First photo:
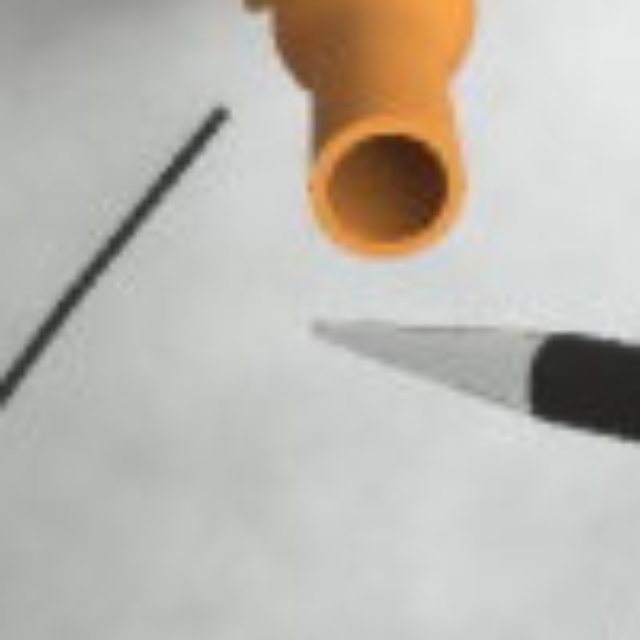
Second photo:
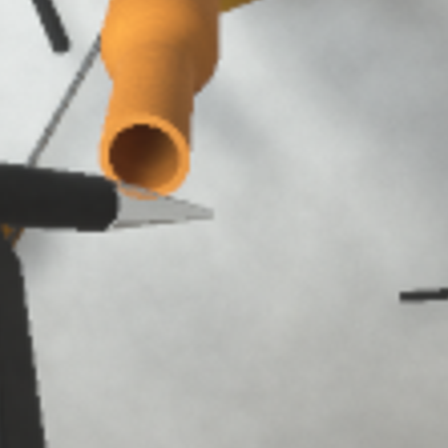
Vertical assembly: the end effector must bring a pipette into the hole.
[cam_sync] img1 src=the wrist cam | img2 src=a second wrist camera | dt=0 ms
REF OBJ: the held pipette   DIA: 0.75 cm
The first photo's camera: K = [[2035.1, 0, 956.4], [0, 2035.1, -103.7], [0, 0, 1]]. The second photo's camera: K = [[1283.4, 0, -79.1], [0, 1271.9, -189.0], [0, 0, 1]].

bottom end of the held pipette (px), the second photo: (210, 214)
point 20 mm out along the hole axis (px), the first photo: (394, 269)
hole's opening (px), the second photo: (143, 157)

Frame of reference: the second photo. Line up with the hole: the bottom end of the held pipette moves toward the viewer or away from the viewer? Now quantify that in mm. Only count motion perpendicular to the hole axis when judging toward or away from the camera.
3.0 mm toward
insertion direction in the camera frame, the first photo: [-0.29, -0.24, 0.93]

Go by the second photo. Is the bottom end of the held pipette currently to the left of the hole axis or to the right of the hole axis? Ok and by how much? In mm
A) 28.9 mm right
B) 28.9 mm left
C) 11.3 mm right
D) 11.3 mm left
C

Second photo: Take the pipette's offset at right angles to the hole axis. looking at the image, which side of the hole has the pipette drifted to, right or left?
right
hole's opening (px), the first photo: (388, 188)
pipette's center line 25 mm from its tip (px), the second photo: (141, 207)
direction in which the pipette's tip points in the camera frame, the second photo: [0.57, 0.28, 0.77]
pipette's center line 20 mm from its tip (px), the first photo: (432, 352)

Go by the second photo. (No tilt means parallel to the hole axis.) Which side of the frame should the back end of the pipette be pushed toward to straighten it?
Right

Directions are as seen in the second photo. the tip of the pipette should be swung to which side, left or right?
left
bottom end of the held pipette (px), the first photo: (315, 328)

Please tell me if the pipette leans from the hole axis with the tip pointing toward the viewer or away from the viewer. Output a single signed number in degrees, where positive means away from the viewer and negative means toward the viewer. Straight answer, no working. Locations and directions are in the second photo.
24

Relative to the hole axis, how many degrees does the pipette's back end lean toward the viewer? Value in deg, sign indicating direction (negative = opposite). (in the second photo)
24
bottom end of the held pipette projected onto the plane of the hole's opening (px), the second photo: (210, 183)
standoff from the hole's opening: 11.7 mm
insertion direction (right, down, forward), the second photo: [0.22, -0.15, 0.96]
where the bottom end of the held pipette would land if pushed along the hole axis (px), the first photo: (316, 278)

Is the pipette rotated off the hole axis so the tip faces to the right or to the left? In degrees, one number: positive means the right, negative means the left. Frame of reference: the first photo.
-31

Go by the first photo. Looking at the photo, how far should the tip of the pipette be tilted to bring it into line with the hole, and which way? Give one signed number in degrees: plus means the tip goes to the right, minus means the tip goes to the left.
31°
